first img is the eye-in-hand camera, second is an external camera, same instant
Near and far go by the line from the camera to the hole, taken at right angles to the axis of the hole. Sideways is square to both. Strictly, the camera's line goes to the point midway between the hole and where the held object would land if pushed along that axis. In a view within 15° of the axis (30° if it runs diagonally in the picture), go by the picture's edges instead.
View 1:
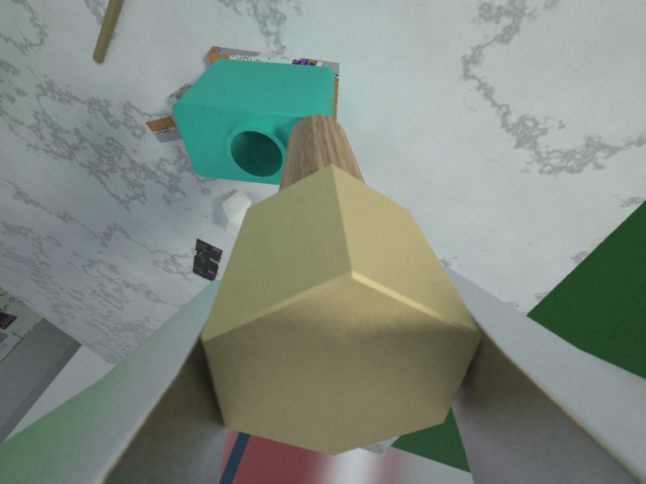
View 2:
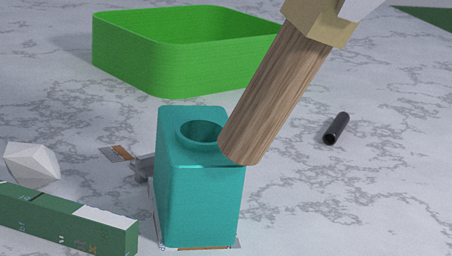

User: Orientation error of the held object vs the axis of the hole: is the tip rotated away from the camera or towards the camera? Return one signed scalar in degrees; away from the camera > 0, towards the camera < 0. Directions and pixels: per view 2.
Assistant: +6
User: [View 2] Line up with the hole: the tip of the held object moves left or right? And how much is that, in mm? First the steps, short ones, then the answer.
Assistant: Tip at (237, 150), hole at (202, 130)
Gap along the axis ≈ 6.4 mm
Pushed straight in, it lands at (236, 160)
Its miss has a component of 36.9 px right
Scale that way ≈ 1.65 px/mm
Offset = 36.9 / 1.65 = 22.4 mm
Answer: 22.4 mm left
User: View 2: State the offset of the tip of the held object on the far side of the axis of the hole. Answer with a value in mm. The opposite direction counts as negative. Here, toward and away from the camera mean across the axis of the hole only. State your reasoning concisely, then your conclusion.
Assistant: View 2: tip at (237, 150), hole at (202, 130)
View 1: tip at (317, 144), hole at (256, 155)
Let g be the gap along the axis, d the offset away from view 2's camera, and s the offset to the right in view 2
s ≈ 22.4 mm
In view 2 it looks -9.4 mm out along the axis: 0.87 g + 0.49 d - 0.02 s = -9.4
In view 1 it looks 23.2 mm across the axis (right is positive): -0.97 d - 0.25 s = 23.2
Solving: g = 6.4 mm, d = -29.7 mm
Answer: -29.7
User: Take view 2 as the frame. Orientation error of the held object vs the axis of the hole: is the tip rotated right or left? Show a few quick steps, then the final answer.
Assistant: Tip at (237, 150)
50 mm back along its center line: (277, 85)
If it were straight, that would be at (248, 72)
The difference has a component of 30.1 px right
At about 1.84 px/mm, that's 30.1 / 1.84 = 16.4 mm
Its rear end leans asin(16.4 / 50) = 19° that way, so its tip points left
Answer: Left
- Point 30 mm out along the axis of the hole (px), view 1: (239, 191)
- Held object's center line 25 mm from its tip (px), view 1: (319, 161)
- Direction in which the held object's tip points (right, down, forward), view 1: [-0.04, -0.54, 0.84]
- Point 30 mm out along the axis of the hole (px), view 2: (207, 87)
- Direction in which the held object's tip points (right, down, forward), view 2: [-0.43, 0.73, 0.53]
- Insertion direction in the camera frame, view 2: [-0.11, 0.87, 0.48]
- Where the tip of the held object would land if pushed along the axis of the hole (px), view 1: (319, 137)
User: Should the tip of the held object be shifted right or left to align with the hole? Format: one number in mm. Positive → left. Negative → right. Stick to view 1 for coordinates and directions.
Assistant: +26.4
